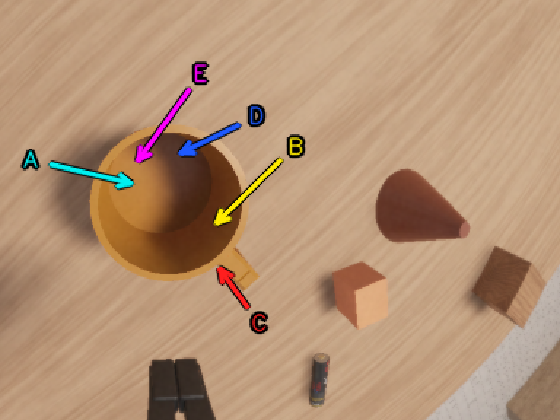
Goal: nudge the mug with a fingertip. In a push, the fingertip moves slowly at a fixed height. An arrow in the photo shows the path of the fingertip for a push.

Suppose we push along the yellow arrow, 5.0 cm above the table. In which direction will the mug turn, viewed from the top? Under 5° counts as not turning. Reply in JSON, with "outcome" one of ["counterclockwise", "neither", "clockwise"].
{"outcome": "clockwise"}
